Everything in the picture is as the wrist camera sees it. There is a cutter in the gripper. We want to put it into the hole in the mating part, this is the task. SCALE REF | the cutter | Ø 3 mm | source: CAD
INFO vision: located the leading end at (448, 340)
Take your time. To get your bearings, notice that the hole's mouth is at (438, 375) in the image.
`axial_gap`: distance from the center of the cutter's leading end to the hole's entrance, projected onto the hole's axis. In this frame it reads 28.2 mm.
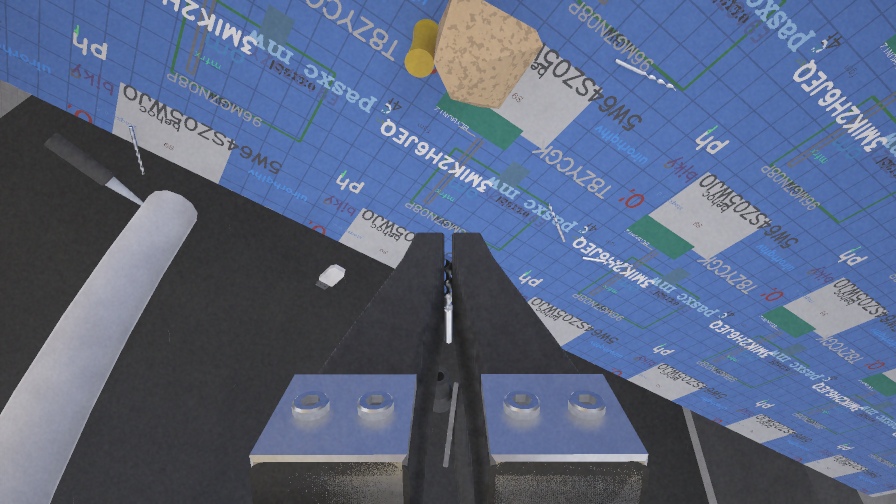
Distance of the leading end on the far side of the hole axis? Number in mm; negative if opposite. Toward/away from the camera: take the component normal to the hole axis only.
0.0
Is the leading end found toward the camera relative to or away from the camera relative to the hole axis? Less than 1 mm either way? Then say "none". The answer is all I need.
none
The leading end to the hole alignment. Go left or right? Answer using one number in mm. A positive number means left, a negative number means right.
4.2
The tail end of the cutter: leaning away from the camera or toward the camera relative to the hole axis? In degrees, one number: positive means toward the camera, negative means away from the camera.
3
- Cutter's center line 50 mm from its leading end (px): (448, 258)
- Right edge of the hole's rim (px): (444, 375)
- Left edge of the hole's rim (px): (433, 375)
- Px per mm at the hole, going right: 2.3
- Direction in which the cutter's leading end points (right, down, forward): [0.00, 0.64, 0.77]
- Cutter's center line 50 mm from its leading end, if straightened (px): (448, 252)
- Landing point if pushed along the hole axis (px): (448, 375)
